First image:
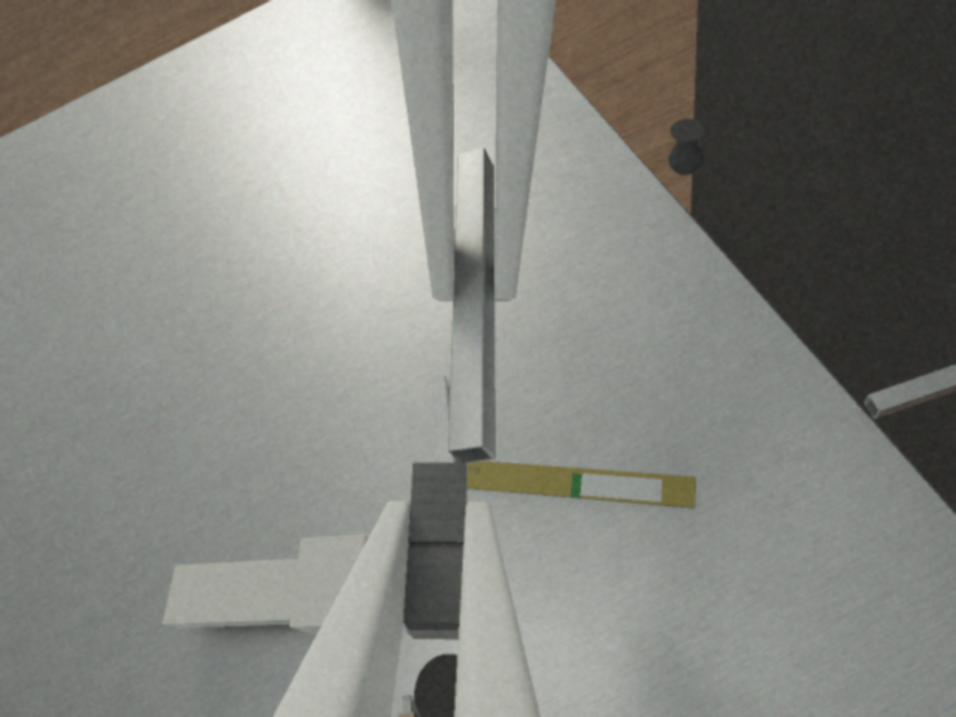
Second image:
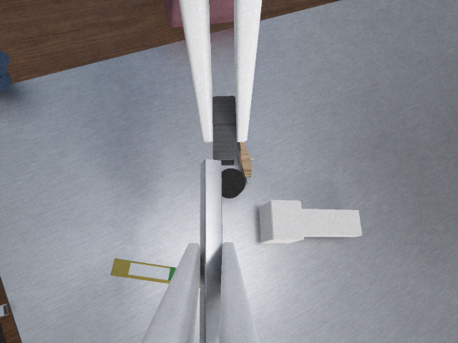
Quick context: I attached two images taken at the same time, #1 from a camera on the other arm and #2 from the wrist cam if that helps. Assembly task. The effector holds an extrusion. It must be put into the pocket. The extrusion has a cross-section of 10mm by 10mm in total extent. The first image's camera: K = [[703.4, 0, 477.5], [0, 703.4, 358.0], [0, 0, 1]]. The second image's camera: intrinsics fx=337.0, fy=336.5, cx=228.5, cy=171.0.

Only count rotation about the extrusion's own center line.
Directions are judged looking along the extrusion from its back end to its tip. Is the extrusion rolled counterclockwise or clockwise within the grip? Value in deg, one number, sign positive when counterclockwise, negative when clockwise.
-21
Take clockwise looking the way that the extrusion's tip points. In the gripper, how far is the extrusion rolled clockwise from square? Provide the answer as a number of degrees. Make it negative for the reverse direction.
21
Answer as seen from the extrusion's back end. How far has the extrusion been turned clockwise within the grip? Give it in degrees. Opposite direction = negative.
21
